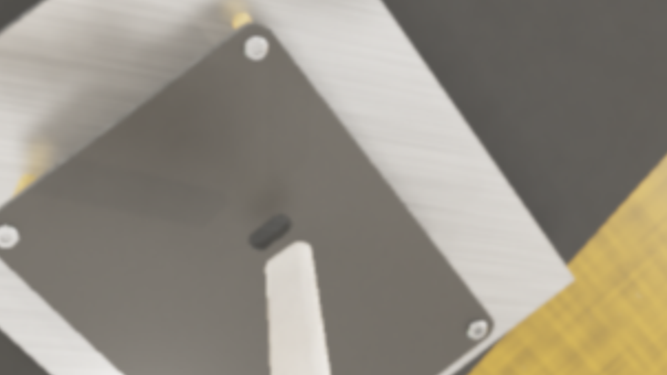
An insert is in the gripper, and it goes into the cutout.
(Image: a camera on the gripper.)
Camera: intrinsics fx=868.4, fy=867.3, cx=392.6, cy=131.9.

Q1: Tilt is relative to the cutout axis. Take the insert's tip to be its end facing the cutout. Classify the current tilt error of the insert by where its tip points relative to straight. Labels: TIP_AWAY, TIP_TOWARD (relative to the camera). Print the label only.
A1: TIP_TOWARD
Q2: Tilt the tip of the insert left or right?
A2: Left
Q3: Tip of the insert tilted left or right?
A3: Right
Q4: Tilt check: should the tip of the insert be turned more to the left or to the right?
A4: left
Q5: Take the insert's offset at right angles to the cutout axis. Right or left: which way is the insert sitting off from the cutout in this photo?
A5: right
